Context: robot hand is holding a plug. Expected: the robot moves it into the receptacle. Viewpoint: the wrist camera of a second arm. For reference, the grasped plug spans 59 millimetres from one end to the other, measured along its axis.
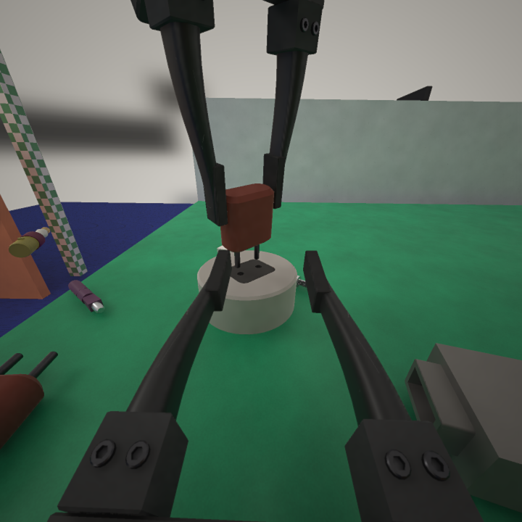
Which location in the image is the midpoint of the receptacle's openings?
(249, 269)
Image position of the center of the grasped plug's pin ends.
(247, 262)
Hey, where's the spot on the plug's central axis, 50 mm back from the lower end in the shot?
(247, 202)
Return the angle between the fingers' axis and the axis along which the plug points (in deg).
0°
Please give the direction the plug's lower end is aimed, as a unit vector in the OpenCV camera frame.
[-0.03, 0.80, 0.59]
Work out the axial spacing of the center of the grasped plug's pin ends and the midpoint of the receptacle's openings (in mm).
7.0 mm
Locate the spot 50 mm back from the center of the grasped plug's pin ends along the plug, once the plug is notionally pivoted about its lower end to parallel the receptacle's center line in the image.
(246, 199)
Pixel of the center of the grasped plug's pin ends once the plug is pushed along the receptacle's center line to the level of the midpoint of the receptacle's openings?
(247, 270)
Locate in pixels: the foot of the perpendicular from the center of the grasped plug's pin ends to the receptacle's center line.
(249, 262)
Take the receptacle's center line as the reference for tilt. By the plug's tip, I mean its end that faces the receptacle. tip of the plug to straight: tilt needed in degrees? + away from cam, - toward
-10°
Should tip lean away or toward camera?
toward
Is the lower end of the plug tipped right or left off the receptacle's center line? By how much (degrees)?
left, 1°
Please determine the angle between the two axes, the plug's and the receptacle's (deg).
10°
